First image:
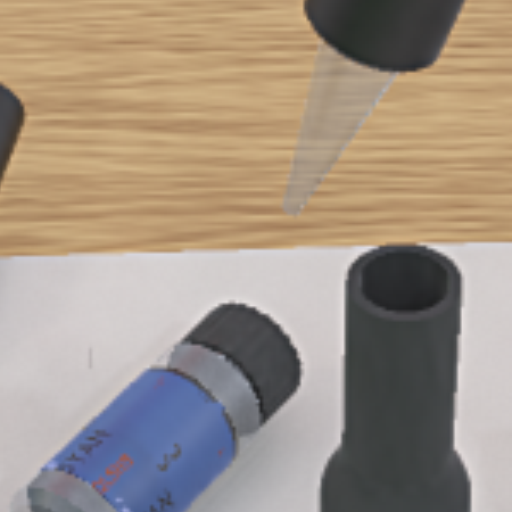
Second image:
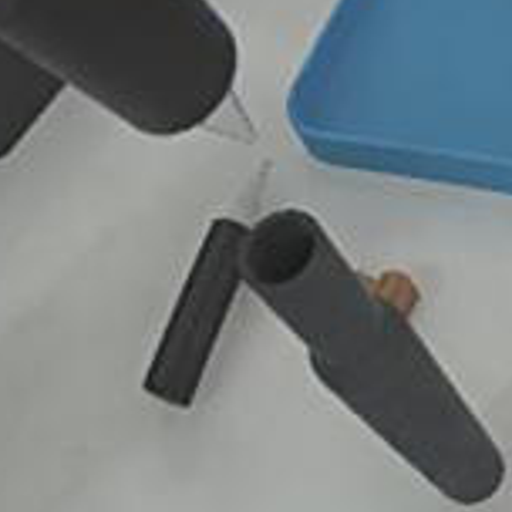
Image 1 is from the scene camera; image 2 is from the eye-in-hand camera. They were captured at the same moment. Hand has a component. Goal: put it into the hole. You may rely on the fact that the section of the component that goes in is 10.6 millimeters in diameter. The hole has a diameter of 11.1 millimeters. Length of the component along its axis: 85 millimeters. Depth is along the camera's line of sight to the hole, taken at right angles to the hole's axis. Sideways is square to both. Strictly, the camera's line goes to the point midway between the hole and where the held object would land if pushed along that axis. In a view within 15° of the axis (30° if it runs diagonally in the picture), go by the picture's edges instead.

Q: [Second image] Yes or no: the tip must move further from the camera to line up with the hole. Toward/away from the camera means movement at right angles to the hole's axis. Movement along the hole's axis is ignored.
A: no

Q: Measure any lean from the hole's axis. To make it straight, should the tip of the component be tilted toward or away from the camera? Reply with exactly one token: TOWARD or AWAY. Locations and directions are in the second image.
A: TOWARD

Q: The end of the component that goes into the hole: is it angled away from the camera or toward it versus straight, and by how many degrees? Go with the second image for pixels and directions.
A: Away from the camera, 18°
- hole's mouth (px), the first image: (404, 281)
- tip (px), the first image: (290, 209)
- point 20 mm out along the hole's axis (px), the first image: (409, 150)
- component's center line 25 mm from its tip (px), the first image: (364, 43)
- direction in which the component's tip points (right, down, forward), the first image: [-0.36, 0.77, 0.53]
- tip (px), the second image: (250, 137)
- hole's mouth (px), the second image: (280, 250)
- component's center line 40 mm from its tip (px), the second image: (128, 29)
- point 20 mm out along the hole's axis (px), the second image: (220, 178)
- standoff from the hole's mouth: 10 mm
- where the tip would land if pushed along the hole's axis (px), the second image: (277, 175)
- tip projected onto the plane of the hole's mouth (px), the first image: (289, 277)
